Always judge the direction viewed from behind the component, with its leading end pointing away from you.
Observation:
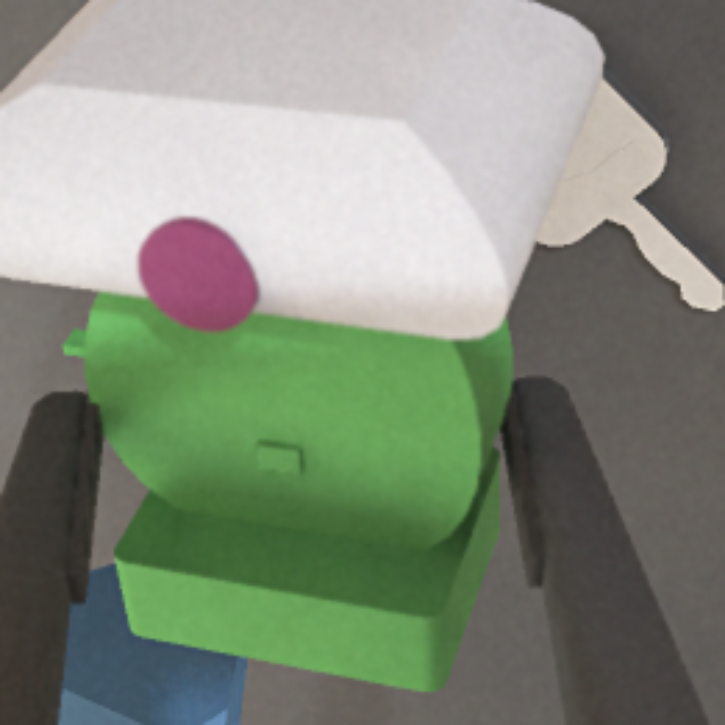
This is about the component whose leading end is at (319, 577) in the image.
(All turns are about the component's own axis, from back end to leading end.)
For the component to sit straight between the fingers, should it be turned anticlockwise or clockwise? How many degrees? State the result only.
Anticlockwise, 20°
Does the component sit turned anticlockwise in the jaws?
No
